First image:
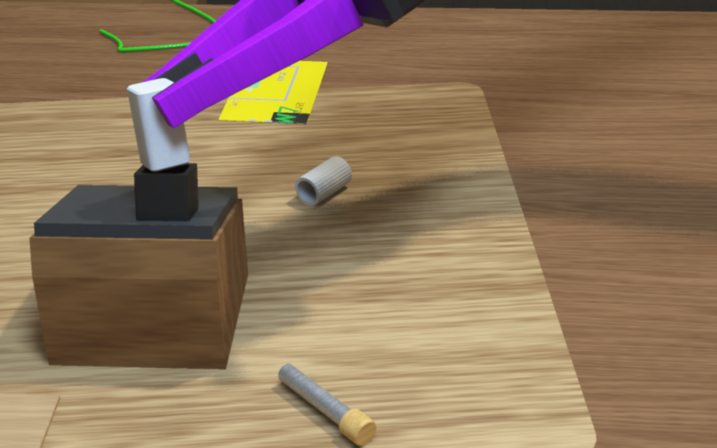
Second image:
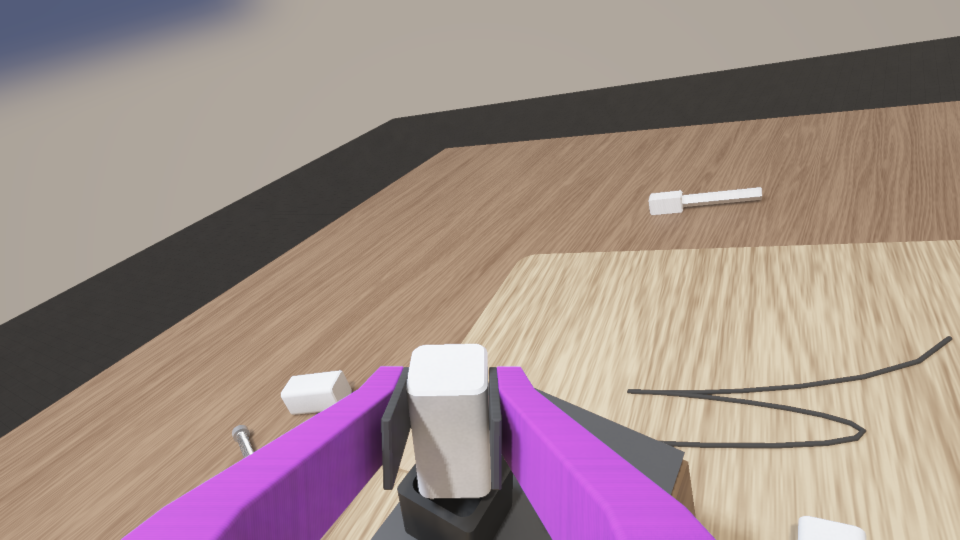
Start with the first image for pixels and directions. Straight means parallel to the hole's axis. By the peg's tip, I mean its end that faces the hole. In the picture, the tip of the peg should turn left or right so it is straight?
left
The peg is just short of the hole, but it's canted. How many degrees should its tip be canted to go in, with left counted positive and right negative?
+7°
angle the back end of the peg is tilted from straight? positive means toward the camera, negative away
+4°
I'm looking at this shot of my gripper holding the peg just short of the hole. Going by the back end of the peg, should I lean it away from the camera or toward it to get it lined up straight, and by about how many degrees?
Away from the camera, 4°
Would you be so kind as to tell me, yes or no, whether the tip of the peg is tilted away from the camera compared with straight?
Yes
